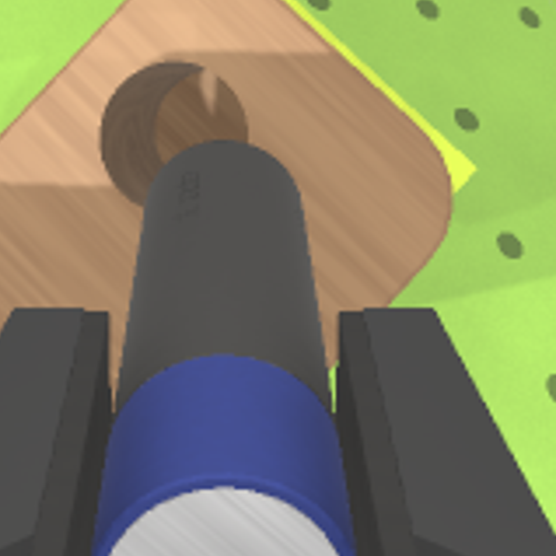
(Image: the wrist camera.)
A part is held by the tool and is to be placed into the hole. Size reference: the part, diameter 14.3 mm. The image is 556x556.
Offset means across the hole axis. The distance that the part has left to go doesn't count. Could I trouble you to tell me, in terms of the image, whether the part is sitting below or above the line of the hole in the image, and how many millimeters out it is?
Below, 7 mm
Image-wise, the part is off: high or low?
Low
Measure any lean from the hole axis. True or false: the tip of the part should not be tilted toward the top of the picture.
True
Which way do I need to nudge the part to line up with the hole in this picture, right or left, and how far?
Left, 6 mm
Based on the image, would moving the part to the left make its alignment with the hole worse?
No
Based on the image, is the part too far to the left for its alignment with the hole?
No
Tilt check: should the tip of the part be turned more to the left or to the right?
right
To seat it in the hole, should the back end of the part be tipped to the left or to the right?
left
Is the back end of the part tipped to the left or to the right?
right
